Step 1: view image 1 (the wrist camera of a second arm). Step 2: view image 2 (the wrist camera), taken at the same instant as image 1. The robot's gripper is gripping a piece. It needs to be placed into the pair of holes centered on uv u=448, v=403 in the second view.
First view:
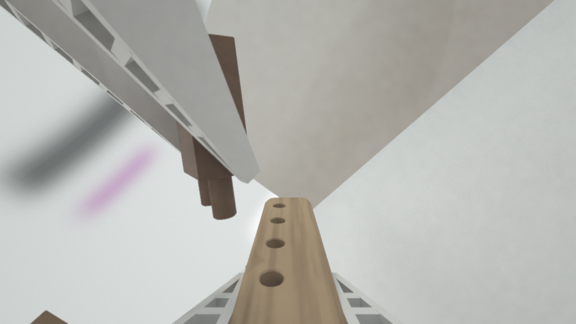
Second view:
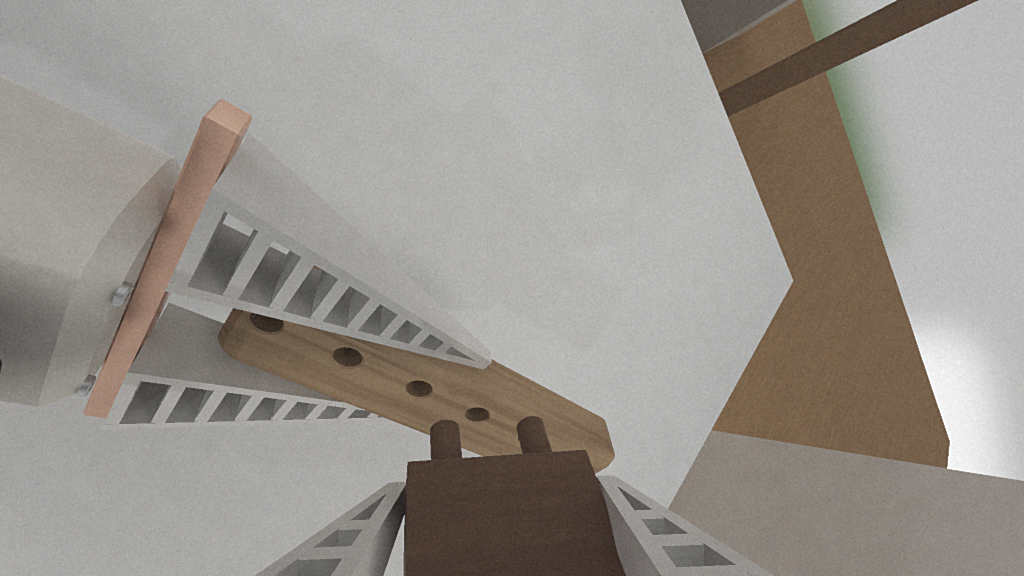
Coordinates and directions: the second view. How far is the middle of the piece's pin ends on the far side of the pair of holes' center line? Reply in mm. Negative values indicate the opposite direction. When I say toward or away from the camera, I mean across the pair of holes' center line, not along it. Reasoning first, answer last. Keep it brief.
The second view: tip at (488, 425), pair of holes at (448, 403)
The first view: tip at (217, 209), pair of holes at (273, 257)
Let g be the gap along the axis, d the offset away from the second view's camera, and s the offset to the right in the second view
s ≈ 11.7 mm
In the second view it looks 5.3 mm out along the axis: 0.8 g + 0.6 d - 0.03 s = 5.3
In the first view it looks -20.8 mm across the axis (right is positive): 0.85 d - 0.53 s = -20.8
Solving: g = 19.9 mm, d = -17.2 mm
=> -17.2

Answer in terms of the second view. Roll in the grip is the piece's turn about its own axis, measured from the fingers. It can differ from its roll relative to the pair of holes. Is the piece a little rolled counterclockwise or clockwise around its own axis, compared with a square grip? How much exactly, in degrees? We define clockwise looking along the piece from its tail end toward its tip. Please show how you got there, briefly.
Across its tip, its midline runs from (430, 428) to (541, 422)
Square in the fingers, that would run from (430, 434) to (543, 416)
So it's rolled about 10° clockwise
=> 10° clockwise

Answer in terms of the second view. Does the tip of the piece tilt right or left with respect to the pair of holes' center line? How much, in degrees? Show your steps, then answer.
Tip at (488, 425)
30 mm back along its center line: (508, 544)
If it were straight, that would be at (490, 549)
The difference has a component of 18.0 px right
At about 4.74 px/mm, that's 18.0 / 4.74 = 3.8 mm
Its tail end leans asin(3.8 / 30) = 7° that way, so its tip points left
=> 7° left

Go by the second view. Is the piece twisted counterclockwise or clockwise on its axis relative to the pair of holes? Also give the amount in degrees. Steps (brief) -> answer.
Across its tip, its midline runs from (430, 428) to (541, 422)
Matched to the pair of holes, that would run from (440, 408) to (529, 440)
So it's rolled about 30° counterclockwise
=> 30° counterclockwise

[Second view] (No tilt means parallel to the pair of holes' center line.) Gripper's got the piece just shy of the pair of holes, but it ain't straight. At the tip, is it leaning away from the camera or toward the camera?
Away

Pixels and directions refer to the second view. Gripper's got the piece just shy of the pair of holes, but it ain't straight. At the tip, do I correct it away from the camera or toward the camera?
Toward

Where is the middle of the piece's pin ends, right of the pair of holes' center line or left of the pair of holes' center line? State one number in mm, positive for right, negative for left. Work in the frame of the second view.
11.7

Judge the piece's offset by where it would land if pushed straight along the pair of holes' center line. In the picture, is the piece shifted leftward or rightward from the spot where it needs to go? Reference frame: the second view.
It's shifted rightward.
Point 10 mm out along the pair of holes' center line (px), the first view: (273, 233)
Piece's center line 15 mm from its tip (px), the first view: (211, 169)
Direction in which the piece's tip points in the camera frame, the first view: [0.12, 0.99, 0.08]
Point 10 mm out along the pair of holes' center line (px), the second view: (447, 430)
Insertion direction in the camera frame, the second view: [-0.06, -0.61, 0.79]
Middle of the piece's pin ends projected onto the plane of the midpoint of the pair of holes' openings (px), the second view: (487, 368)
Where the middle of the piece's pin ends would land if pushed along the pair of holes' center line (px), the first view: (219, 258)
